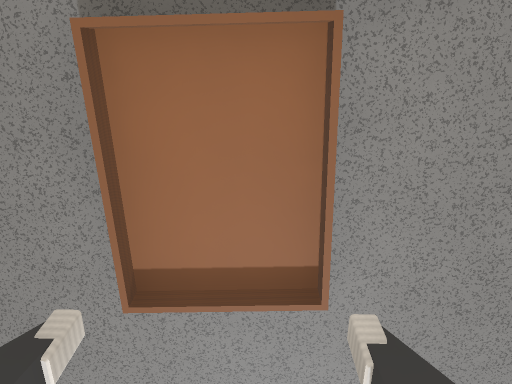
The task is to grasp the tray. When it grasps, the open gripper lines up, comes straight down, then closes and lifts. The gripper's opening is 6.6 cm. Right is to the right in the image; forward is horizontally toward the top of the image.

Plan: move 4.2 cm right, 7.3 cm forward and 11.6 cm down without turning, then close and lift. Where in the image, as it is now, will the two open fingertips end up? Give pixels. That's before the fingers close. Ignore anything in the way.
(256, 27) and (398, 29)

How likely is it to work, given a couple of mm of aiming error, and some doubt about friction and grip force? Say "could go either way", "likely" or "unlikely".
unlikely

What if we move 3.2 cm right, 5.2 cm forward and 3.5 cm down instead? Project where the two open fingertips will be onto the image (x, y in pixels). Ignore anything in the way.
(218, 94) and (449, 98)

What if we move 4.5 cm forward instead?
(48, 145) and (366, 149)

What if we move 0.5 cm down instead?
(92, 308) and (343, 312)

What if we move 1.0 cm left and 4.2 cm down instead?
(106, 242) and (293, 244)

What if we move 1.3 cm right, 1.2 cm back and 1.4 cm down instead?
(155, 321) and (378, 325)

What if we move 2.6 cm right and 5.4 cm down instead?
(213, 227) and (386, 230)
